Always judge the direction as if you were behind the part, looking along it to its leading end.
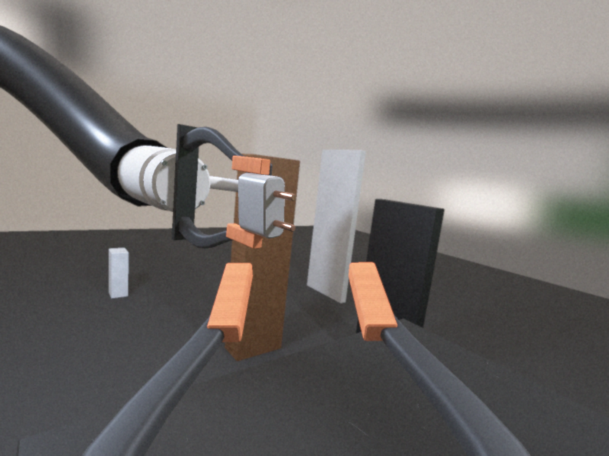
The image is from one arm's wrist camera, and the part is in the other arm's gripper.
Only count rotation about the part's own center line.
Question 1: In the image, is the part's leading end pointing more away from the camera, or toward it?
toward
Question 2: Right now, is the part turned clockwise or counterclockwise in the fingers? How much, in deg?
clockwise, 7°
